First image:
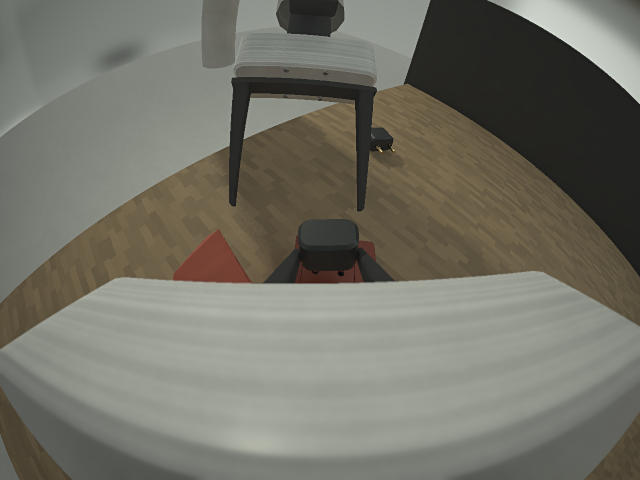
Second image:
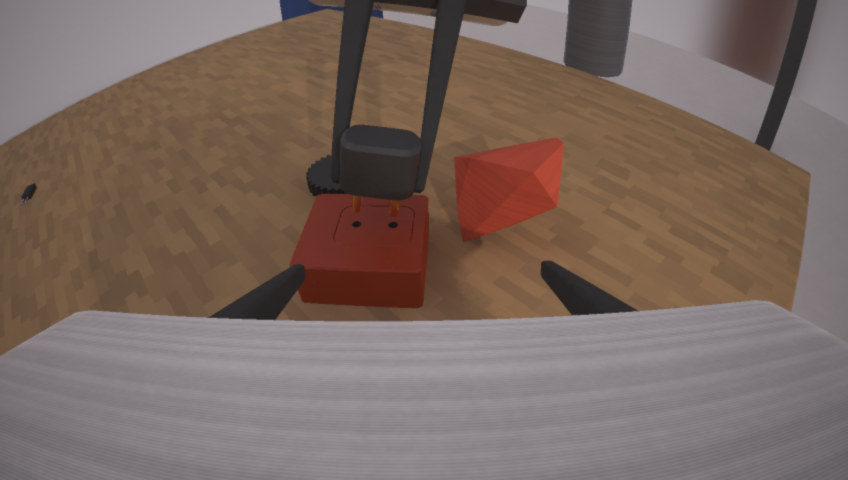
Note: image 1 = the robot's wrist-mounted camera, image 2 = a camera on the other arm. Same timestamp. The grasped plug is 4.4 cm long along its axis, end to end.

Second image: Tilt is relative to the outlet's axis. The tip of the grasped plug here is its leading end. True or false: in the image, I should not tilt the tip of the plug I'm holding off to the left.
True
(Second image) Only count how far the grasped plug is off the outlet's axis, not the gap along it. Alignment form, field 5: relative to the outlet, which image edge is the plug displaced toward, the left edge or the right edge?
Right edge
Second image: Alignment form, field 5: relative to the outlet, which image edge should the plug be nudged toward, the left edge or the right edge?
Left edge
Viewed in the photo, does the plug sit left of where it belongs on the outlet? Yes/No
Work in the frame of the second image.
No
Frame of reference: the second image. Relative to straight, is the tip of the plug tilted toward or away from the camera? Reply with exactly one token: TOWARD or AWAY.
AWAY
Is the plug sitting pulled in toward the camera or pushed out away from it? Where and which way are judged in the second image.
Pushed out away from the camera, 1.4 mm.
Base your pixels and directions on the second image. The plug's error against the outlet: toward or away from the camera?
Away
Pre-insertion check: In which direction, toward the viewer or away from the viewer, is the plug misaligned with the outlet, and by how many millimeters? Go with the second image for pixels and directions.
Away from the viewer, 1.4 mm
